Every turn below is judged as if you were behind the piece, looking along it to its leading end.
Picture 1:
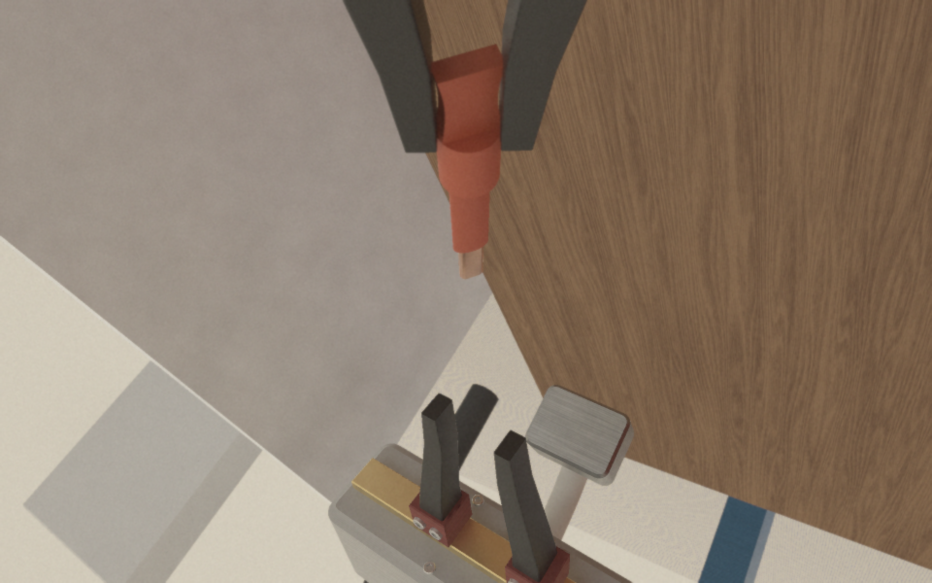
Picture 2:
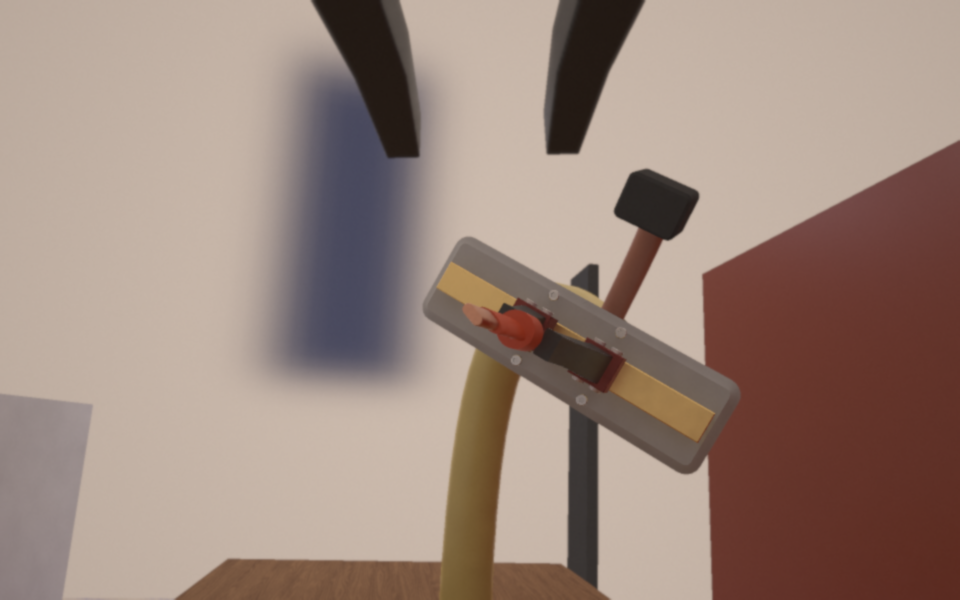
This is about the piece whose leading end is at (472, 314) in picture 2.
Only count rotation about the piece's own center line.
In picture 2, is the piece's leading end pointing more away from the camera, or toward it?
toward
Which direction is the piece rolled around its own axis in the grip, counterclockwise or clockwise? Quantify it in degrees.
19° counterclockwise
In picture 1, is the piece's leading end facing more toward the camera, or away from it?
away
